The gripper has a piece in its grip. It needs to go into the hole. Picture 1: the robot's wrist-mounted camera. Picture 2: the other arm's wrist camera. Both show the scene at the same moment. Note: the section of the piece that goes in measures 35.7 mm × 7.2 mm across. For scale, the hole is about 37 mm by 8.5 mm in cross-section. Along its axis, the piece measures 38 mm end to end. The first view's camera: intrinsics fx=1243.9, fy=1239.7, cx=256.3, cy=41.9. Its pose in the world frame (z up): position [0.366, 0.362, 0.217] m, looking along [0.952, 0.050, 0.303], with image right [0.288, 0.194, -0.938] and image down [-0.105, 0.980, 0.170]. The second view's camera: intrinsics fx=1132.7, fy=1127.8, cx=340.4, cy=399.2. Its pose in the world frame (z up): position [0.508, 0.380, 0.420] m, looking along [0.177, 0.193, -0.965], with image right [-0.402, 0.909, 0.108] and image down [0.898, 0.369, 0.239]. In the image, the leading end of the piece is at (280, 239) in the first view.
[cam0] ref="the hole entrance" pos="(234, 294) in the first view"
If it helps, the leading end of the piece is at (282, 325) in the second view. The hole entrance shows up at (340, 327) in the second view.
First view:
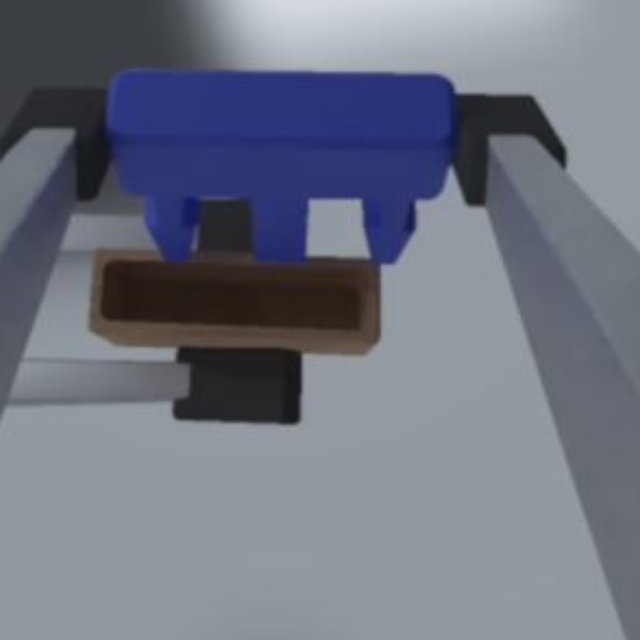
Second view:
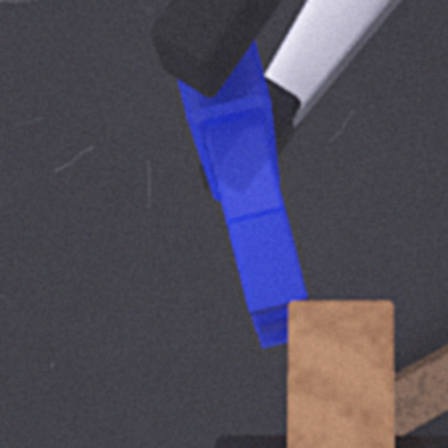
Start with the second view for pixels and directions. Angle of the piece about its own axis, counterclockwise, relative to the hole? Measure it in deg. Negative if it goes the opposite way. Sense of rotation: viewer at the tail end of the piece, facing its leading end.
1.3

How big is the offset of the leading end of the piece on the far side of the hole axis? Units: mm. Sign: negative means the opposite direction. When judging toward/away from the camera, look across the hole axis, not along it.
6.2

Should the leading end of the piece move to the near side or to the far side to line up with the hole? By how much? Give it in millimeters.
6.2 mm to the near side

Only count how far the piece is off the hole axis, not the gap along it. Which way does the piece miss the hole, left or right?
left

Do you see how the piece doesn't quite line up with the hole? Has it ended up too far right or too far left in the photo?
It's ended up too far left.
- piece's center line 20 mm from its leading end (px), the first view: (280, 175)
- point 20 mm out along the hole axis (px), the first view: (228, 276)
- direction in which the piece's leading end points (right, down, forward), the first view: [0.01, 0.53, 0.85]
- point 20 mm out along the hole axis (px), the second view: (340, 174)
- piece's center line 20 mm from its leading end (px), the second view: (246, 183)
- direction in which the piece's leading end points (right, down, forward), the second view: [0.25, 0.97, -0.08]
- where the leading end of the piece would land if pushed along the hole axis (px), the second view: (282, 334)
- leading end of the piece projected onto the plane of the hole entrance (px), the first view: (280, 240)

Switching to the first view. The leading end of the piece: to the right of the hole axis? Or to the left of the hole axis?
right

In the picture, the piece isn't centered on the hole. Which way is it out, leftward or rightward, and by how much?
Rightward, 6.3 mm
